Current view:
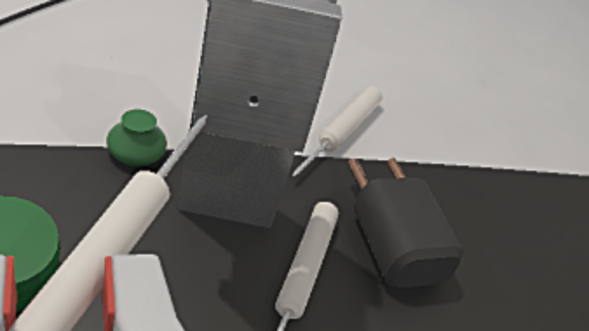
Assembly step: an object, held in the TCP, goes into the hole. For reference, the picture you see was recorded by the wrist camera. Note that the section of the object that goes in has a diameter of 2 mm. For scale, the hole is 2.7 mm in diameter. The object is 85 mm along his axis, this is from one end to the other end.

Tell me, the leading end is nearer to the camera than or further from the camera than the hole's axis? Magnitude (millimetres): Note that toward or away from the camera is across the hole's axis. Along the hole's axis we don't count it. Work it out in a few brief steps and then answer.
Leading end at (206, 115), hole at (253, 100)
Gap along the axis ≈ 9.8 mm
Pushed straight in, it lands at (209, 95)
Its miss has a component of 1.4 px further from the camera
Scale that way ≈ 2.91 px/mm
Offset = 1.4 / 2.91 = 0.5 mm
=> 0.5 mm further
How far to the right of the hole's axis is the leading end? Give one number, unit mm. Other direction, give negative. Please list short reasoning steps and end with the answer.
Leading end at (206, 115), hole at (253, 100)
Gap along the axis ≈ 9.8 mm
Pushed straight in, it lands at (209, 95)
Its miss has a component of 44.2 px to the left
Scale that way ≈ 3.54 px/mm
Offset = 44.2 / 3.54 = 12.5 mm
=> -12.5
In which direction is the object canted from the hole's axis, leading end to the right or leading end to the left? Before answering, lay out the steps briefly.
Leading end at (206, 115)
50 mm back along its center line: (113, 236)
If it were straight, that would be at (178, 253)
The difference has a component of 67.9 px to the left
At about 4.55 px/mm, that's 67.9 / 4.55 = 14.9 mm
Its back end leans asin(14.9 / 50) = 17° that way, so its leading end points to the right
=> right
